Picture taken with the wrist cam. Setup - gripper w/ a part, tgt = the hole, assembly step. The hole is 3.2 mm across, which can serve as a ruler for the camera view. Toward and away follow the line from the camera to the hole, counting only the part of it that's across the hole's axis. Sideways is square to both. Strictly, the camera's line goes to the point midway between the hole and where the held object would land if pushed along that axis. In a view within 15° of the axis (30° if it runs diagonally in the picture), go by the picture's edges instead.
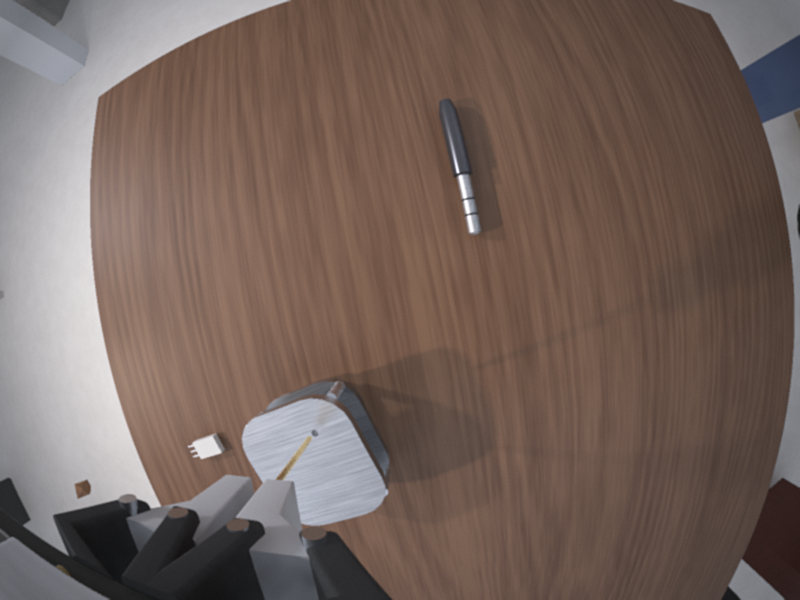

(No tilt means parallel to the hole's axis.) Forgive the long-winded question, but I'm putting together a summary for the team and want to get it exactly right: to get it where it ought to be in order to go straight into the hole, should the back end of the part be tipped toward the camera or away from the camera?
Away

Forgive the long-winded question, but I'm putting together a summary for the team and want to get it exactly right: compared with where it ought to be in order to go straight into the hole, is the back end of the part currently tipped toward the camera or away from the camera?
Toward

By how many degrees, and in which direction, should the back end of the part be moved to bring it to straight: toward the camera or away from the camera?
6°, away from the camera

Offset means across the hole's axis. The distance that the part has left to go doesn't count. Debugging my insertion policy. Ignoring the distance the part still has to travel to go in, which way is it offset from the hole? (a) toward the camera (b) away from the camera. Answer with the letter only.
a

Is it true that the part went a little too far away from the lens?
No

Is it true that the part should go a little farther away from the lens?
Yes
